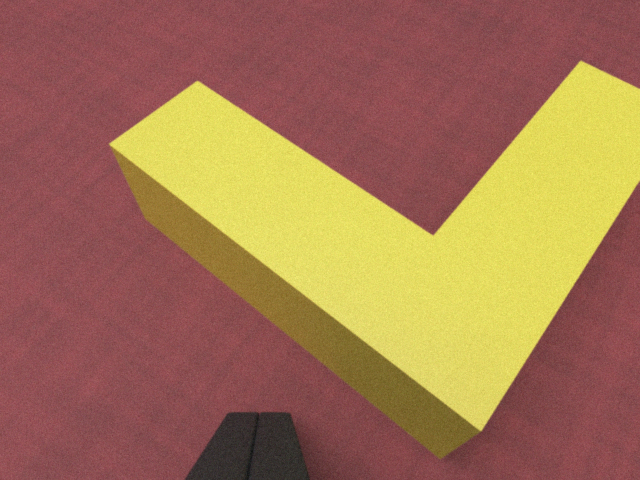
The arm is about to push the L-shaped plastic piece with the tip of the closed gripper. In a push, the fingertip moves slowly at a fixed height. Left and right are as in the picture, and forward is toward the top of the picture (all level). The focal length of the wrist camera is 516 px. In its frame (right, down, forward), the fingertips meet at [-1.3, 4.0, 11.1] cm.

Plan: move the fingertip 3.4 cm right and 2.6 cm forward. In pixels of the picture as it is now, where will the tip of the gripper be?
[406, 316]

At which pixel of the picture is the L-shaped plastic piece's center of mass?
[413, 235]

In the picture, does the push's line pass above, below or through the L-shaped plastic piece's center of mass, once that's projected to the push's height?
Below it

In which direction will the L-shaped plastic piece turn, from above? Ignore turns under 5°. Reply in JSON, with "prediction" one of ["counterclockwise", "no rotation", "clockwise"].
{"prediction": "counterclockwise"}
